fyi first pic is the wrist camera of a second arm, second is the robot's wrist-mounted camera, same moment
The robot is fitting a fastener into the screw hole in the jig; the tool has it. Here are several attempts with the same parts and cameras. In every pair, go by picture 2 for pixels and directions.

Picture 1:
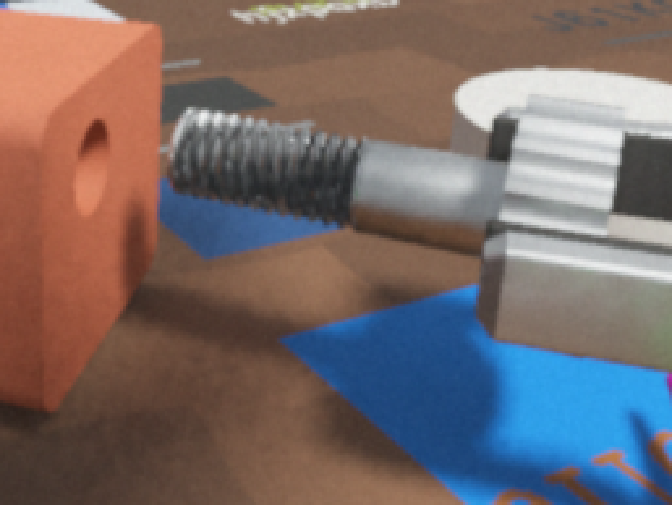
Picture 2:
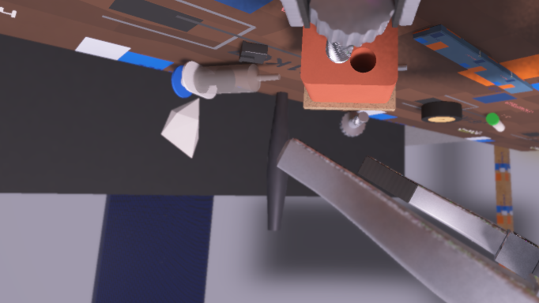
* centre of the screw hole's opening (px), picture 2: (363, 60)
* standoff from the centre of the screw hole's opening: 8.7 mm

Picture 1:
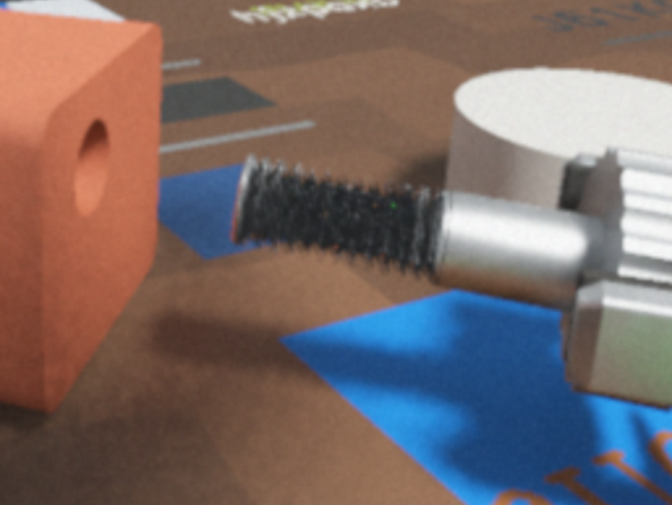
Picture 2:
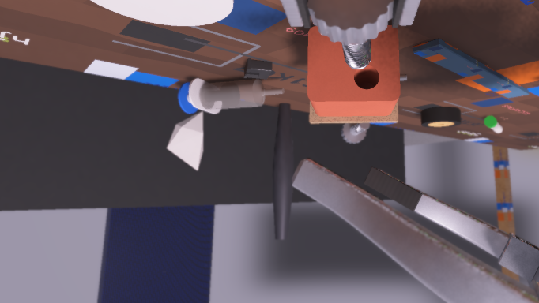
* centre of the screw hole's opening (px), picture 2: (366, 77)
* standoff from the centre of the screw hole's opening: 18.2 mm

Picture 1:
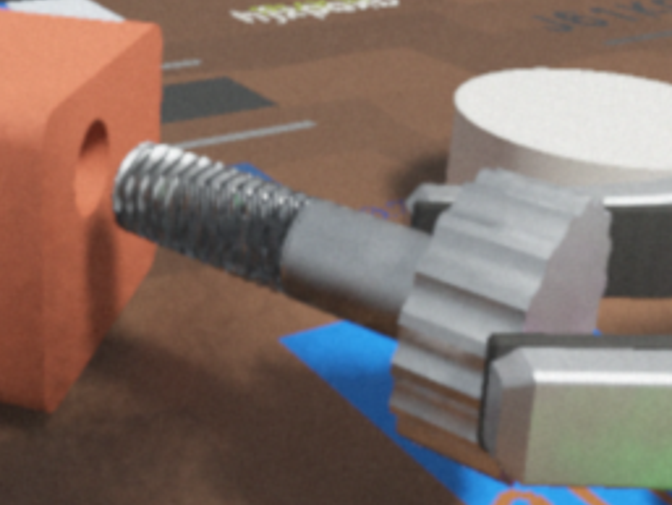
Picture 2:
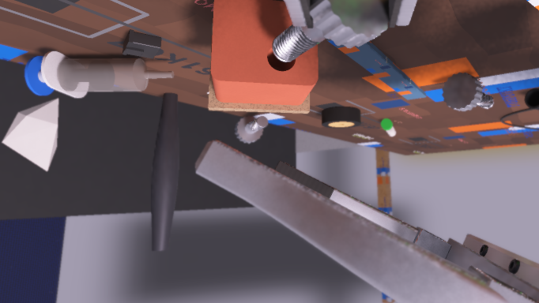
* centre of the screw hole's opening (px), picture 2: (281, 57)
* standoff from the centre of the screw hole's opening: 6.1 mm

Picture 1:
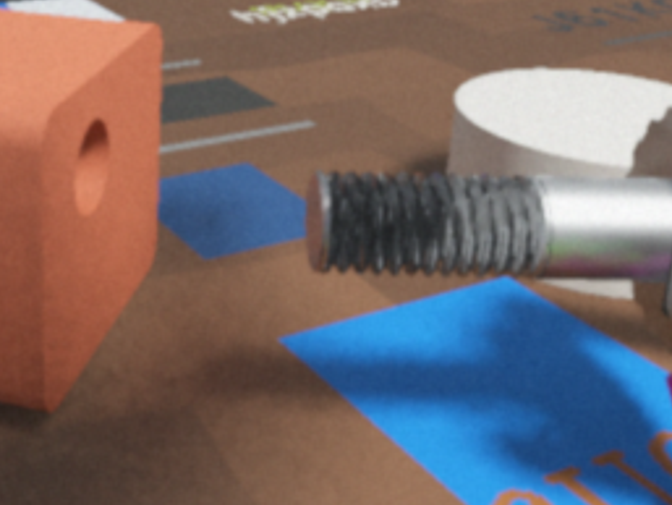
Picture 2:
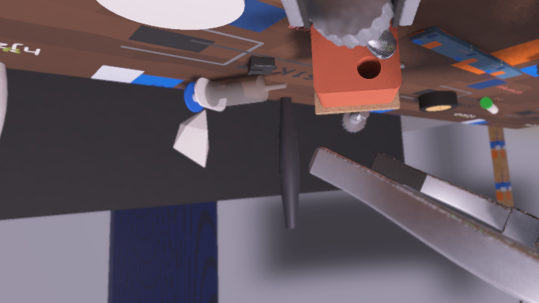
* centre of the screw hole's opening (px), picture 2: (369, 67)
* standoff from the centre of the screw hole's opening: 28.7 mm

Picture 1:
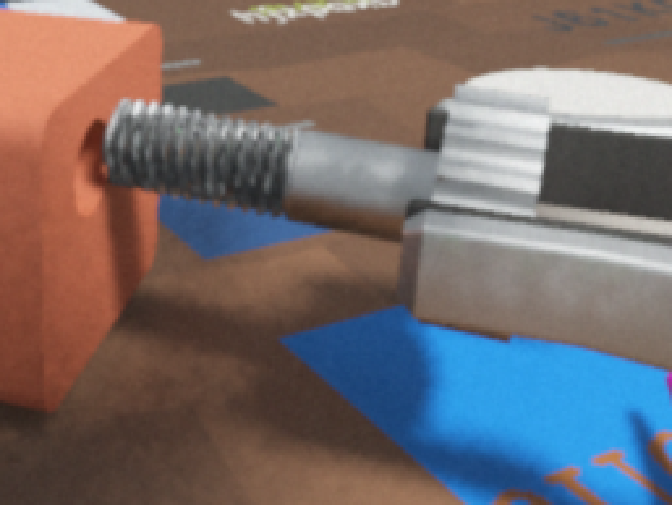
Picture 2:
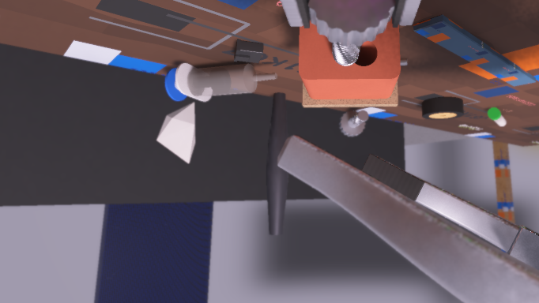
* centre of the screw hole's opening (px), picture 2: (363, 53)
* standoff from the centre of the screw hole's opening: 0.5 mm
